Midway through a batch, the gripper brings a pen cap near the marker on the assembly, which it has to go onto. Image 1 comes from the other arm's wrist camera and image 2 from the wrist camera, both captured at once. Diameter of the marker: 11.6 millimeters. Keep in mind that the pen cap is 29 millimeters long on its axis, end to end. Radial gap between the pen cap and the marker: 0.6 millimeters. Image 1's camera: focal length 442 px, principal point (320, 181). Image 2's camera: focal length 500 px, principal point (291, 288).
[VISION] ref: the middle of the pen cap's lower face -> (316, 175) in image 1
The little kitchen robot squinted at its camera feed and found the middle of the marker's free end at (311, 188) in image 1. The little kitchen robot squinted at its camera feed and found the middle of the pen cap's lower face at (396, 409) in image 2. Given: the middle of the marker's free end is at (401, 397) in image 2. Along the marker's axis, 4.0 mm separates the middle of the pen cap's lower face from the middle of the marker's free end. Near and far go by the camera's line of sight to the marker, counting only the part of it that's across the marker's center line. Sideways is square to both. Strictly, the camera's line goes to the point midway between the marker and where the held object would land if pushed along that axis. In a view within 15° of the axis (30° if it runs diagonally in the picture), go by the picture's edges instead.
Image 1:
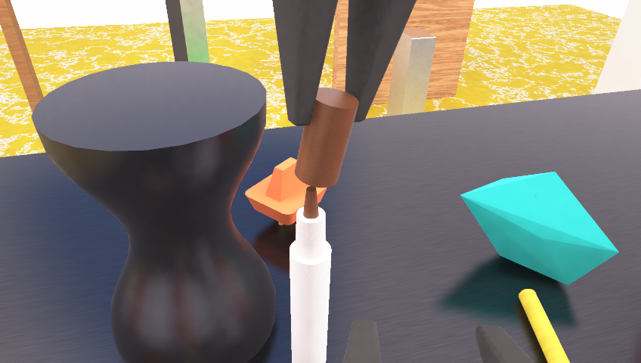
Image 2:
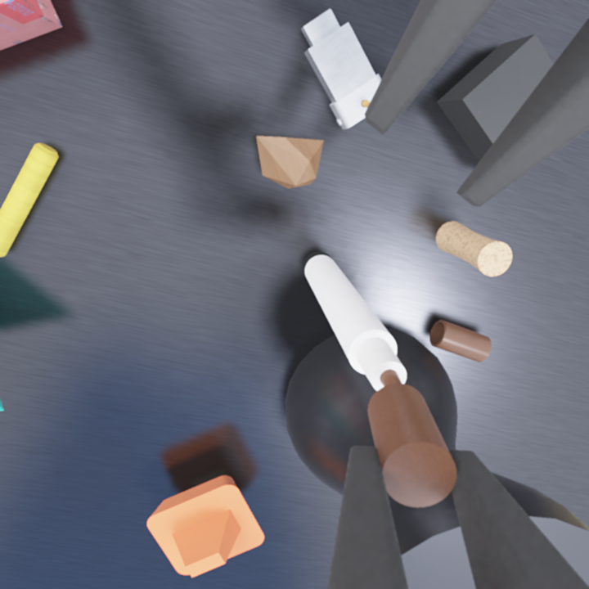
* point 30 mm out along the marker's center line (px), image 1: (312, 108)
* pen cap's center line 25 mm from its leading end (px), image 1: (332, 110)
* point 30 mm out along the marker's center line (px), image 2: (447, 469)
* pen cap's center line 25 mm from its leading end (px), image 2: (415, 463)
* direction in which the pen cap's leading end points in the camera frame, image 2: [0.05, -0.23, 0.97]
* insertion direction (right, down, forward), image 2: [-0.12, -0.31, 0.94]
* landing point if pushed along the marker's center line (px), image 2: (392, 401)
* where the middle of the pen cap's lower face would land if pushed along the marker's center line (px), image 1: (315, 185)

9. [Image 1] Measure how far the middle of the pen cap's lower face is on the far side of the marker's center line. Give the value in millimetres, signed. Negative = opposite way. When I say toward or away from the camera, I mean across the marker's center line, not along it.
2

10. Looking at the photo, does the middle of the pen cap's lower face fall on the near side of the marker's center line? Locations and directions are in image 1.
no

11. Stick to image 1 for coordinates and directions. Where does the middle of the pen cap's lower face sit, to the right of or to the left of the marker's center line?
right

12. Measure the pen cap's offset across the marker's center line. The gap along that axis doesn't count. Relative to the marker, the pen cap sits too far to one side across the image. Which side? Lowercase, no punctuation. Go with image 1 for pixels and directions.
right

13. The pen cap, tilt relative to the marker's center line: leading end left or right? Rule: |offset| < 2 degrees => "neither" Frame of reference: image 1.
left

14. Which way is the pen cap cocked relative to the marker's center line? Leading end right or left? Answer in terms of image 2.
right

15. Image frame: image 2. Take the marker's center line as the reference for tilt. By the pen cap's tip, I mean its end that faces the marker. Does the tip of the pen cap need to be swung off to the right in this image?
No.
